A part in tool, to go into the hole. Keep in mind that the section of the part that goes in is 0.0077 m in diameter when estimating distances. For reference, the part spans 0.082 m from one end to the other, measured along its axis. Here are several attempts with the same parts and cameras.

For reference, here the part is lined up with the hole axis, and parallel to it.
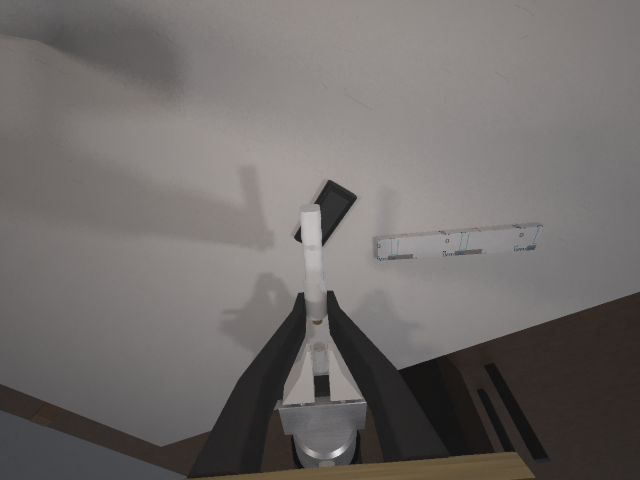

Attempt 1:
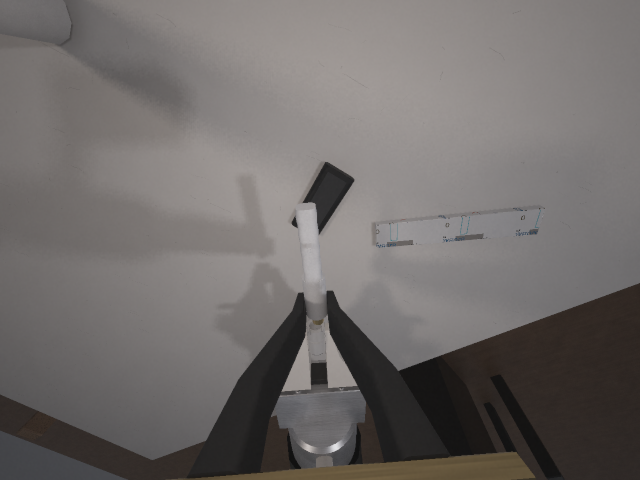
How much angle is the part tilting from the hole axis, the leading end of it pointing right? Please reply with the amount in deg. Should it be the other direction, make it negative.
1.9

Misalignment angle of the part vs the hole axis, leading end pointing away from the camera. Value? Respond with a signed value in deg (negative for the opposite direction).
0.9

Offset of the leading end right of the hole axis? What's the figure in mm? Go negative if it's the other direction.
2
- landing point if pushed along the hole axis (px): (318, 328)

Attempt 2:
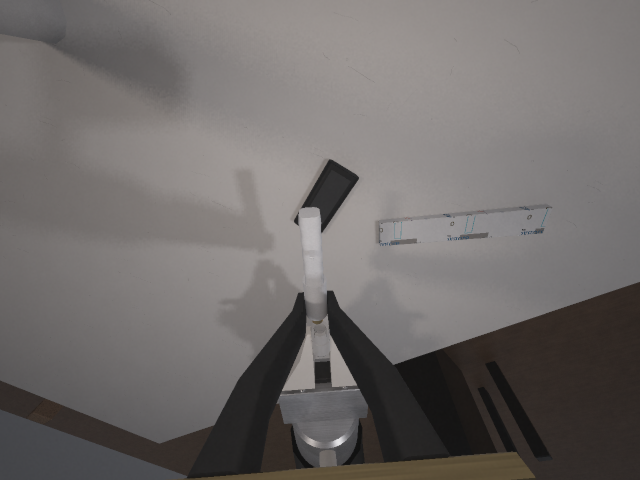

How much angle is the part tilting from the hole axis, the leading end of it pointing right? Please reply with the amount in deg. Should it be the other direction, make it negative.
0.3

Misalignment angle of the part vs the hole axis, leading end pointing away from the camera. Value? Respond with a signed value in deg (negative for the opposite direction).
4.2

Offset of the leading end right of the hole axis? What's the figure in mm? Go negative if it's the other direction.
-1
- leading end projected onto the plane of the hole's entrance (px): (318, 328)
